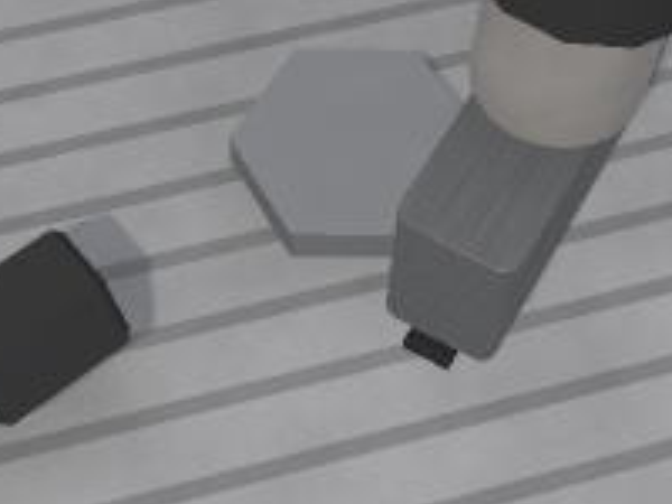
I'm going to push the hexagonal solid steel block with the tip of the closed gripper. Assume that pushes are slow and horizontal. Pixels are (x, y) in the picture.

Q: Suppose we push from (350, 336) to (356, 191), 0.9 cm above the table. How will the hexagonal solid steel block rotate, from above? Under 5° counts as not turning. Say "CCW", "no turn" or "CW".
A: no turn
